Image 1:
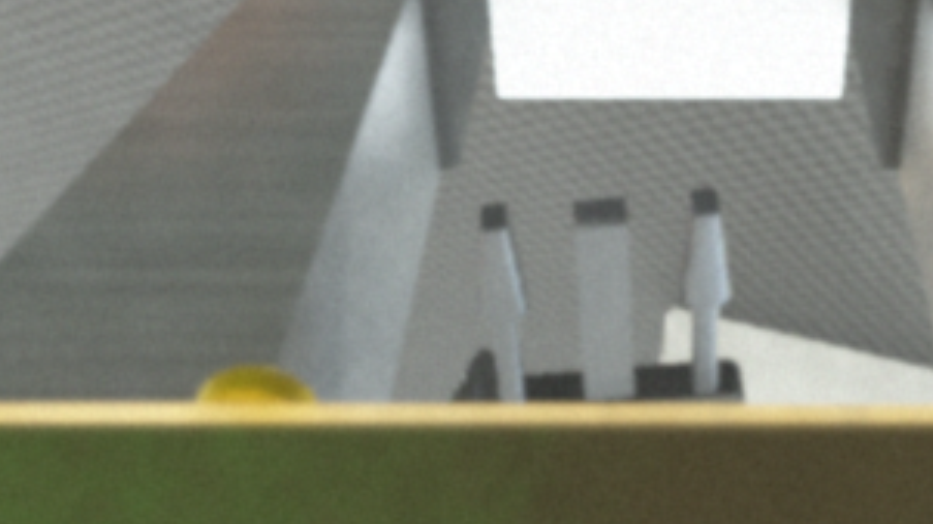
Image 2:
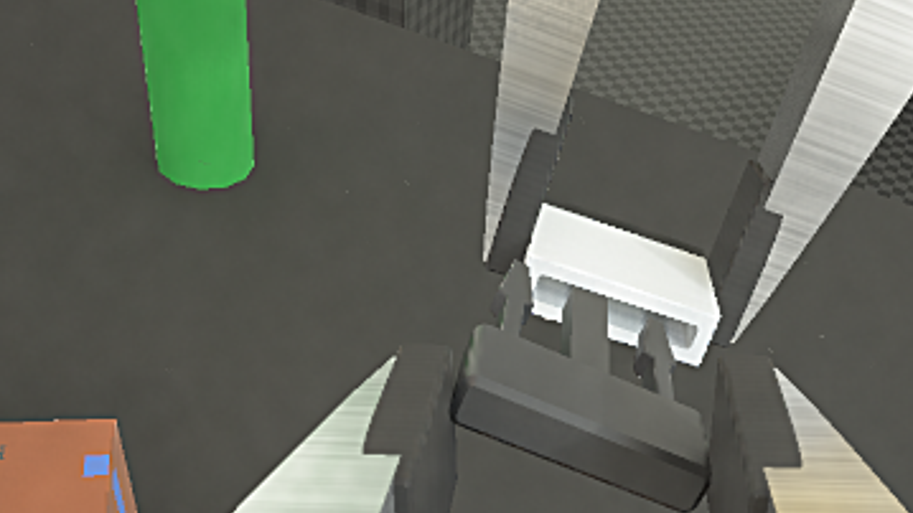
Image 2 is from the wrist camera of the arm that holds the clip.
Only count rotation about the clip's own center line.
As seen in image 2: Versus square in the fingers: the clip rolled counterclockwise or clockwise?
clockwise
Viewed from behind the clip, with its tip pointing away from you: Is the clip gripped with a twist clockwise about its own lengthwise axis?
yes
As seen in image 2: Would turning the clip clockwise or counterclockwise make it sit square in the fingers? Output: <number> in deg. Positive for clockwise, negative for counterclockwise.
-23
